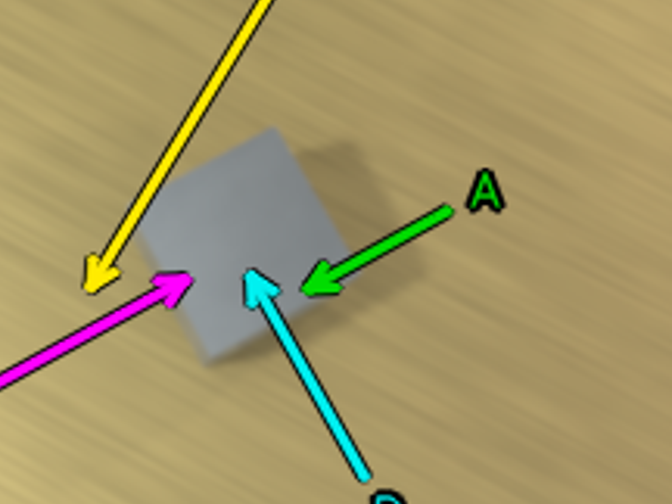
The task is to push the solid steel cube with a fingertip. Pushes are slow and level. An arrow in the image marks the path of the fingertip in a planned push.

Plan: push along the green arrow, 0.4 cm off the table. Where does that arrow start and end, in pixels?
From (447, 211) to (308, 288)

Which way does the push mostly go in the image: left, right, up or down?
left

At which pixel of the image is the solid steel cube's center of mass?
(238, 251)

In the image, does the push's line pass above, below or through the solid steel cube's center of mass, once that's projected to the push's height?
Below it

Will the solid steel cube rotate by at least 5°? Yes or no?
Yes
